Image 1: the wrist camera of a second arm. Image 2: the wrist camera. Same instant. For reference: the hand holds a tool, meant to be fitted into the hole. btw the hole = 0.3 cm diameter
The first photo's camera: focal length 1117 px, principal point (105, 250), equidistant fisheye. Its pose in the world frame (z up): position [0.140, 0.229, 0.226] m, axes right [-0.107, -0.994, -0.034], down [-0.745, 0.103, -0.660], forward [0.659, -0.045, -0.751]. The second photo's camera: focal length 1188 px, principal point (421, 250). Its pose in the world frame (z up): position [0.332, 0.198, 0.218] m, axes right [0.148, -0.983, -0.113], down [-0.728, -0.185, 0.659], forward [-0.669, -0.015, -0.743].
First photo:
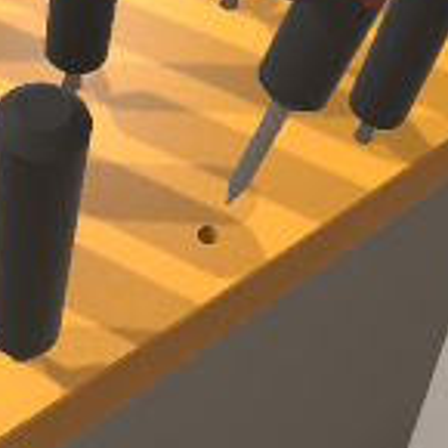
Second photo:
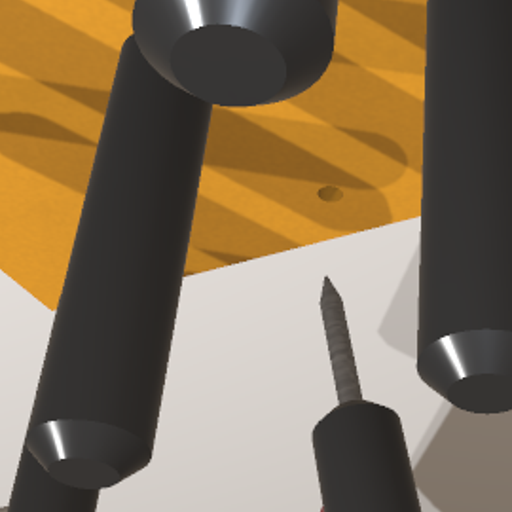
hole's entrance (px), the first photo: (207, 235)
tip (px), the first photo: (227, 203)
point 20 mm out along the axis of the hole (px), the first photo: (237, 150)
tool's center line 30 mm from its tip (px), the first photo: (323, 29)
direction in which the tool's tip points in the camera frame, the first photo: [-0.29, 0.62, 0.73]
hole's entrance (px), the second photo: (330, 194)
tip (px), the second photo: (326, 276)
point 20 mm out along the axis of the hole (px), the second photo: (317, 338)
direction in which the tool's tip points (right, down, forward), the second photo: [-0.20, -0.72, 0.67]
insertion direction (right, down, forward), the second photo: [0.02, -0.80, 0.59]
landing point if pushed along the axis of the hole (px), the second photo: (332, 203)
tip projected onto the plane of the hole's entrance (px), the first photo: (212, 245)
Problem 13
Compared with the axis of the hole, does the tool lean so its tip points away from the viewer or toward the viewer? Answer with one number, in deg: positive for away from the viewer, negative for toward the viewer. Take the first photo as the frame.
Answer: -12.4
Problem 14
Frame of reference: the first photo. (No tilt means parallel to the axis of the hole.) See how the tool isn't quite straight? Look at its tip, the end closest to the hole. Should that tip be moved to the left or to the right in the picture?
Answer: Right
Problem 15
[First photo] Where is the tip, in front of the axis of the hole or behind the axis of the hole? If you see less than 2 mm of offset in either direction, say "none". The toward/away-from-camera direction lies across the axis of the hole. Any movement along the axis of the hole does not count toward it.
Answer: none
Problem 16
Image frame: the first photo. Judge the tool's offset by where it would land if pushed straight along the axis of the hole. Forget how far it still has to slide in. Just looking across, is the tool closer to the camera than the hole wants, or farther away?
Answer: closer
